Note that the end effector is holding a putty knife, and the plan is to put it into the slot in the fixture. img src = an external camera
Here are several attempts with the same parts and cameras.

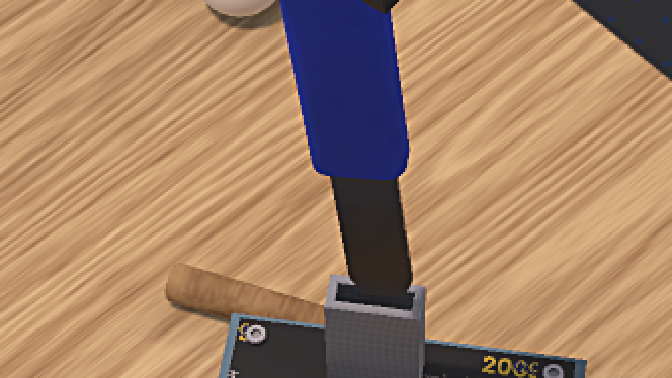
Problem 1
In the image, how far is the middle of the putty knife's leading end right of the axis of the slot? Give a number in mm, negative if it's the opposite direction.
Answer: 2
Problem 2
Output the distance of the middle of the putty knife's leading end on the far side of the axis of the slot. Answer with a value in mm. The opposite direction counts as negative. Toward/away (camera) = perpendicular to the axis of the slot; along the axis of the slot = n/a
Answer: -1
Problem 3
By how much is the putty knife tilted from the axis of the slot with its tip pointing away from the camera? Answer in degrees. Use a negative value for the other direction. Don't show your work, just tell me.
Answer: 0
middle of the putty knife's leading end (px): (384, 294)
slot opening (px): (375, 296)
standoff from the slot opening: 3 mm

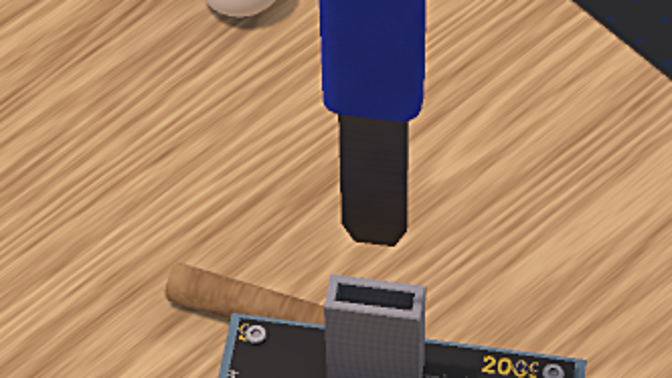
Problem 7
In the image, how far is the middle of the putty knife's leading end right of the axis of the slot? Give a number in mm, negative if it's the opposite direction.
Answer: 0
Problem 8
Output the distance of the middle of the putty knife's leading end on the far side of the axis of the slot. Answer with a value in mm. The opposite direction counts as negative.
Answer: 0
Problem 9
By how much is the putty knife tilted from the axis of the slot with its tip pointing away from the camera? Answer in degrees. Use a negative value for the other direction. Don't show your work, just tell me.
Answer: 0
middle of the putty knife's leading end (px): (374, 243)
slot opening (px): (375, 296)
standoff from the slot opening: 25 mm

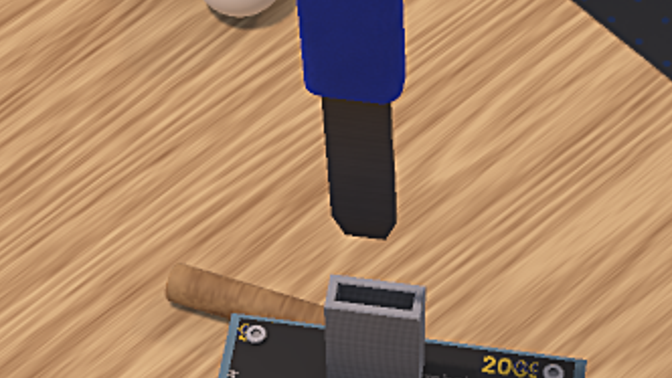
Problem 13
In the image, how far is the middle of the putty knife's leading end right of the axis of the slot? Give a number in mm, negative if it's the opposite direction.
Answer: -2
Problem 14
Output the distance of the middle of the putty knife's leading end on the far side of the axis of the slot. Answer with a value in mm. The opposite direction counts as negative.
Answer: 1
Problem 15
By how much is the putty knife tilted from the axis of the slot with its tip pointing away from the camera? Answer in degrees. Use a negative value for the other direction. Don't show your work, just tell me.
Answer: -3
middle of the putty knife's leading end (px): (365, 236)
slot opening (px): (375, 296)
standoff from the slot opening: 27 mm

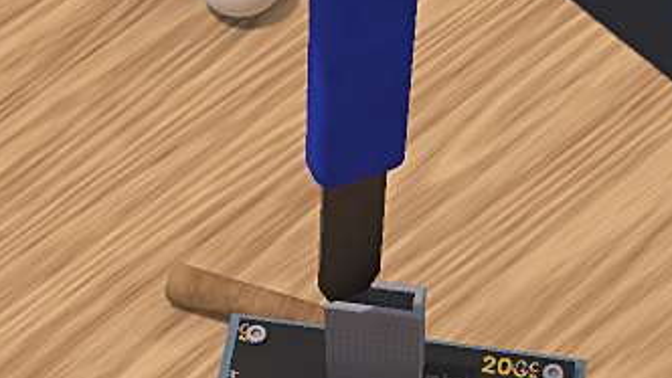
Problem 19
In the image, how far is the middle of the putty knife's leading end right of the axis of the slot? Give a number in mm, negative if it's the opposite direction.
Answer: -7
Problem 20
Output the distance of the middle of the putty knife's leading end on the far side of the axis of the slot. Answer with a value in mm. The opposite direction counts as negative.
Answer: -5
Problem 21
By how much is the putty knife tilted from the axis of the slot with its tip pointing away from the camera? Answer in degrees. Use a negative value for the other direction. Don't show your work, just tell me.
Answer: 0
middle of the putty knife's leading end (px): (348, 295)
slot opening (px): (375, 296)
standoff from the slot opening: 8 mm

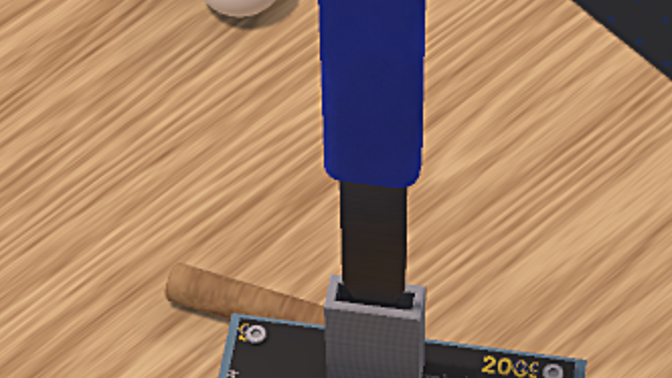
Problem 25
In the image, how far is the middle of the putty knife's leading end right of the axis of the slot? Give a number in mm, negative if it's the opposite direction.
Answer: 0
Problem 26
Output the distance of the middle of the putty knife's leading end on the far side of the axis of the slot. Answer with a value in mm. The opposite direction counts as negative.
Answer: -1
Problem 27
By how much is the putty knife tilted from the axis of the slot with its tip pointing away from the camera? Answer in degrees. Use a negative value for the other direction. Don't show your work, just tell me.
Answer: 0
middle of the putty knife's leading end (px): (374, 299)
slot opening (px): (375, 296)
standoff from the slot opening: 1 mm
